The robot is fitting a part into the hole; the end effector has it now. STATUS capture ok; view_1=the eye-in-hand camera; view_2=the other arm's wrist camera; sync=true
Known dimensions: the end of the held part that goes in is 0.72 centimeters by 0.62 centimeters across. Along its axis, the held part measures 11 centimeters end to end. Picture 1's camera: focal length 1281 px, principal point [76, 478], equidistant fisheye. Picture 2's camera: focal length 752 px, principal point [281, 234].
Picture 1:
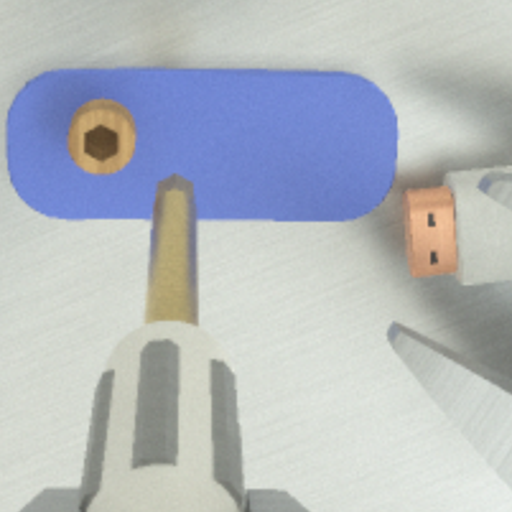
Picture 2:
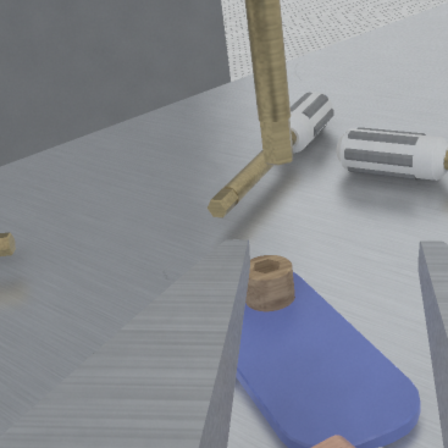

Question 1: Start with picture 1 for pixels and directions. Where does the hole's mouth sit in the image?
[101, 143]
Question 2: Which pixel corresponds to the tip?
[175, 192]
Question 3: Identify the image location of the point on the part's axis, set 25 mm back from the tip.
[173, 242]
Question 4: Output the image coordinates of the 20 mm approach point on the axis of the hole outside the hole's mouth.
[97, 173]
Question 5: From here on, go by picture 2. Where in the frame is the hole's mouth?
[266, 266]
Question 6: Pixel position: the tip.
[279, 160]
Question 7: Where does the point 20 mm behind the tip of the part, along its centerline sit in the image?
[269, 72]
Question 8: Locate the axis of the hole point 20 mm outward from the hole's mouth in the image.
[258, 195]
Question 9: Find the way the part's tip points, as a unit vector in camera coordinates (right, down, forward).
[0.10, 0.90, 0.41]
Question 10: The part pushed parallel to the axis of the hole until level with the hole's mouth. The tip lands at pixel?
[291, 287]
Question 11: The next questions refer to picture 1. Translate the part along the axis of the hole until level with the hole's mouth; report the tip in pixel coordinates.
[172, 140]
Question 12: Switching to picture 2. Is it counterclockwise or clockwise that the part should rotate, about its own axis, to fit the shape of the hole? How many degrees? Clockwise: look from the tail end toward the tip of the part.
0.0°
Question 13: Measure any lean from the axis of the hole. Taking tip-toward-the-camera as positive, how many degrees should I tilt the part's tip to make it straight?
-1.5 degrees
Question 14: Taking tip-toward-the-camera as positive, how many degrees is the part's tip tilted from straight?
1.5 degrees
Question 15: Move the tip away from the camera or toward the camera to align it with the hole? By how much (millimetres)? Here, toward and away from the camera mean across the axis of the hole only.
12 mm away
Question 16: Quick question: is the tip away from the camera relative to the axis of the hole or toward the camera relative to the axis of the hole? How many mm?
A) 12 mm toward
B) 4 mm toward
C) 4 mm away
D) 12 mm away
A
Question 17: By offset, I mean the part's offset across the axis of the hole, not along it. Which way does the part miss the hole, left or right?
right
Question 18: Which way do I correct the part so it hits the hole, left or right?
left
